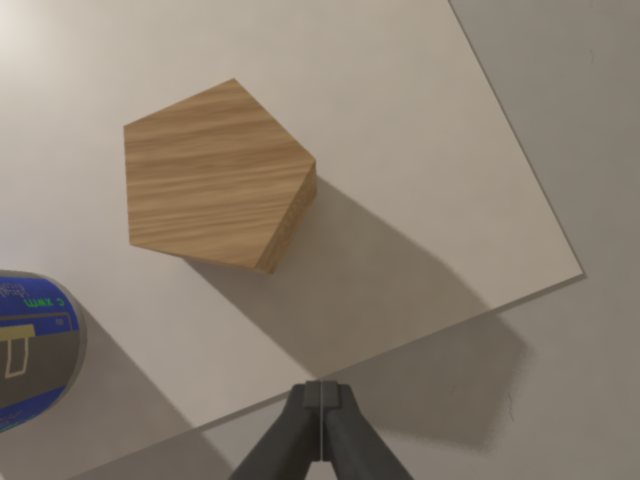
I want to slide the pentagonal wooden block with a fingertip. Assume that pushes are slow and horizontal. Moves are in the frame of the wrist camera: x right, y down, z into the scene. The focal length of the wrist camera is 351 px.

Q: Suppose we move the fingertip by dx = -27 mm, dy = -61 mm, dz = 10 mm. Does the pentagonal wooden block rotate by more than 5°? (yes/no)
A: no

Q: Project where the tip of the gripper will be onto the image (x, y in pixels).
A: [251, 236]
